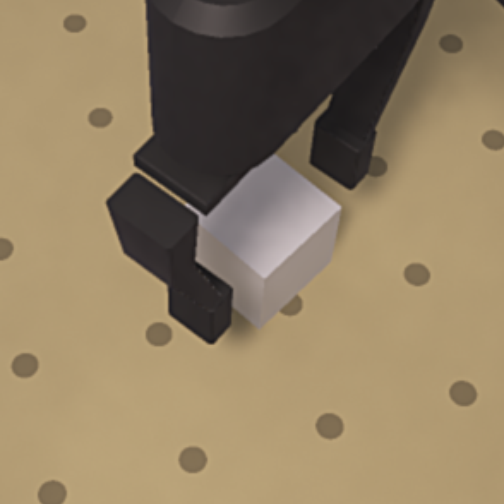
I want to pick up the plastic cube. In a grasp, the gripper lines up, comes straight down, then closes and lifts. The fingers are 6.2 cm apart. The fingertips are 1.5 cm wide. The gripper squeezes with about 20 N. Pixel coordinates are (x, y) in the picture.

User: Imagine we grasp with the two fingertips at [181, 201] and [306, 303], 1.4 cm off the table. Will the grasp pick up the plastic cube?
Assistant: Yes
